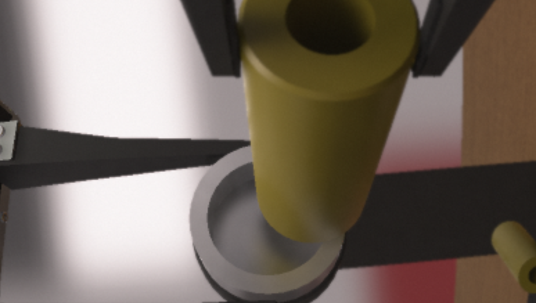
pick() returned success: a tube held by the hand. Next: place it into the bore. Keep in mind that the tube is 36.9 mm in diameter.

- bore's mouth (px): (267, 215)
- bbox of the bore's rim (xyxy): [207, 160, 328, 274]
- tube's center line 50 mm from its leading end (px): (318, 124)
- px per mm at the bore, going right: 3.0
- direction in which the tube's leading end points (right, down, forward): [-0.03, 0.32, 0.95]
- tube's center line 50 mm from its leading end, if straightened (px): (318, 124)
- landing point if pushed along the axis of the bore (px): (311, 191)
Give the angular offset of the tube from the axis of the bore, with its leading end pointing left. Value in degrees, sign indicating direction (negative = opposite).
0
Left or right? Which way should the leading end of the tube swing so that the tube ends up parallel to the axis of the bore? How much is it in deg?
0°
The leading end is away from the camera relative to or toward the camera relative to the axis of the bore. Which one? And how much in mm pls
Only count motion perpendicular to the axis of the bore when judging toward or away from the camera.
away, 9.0 mm
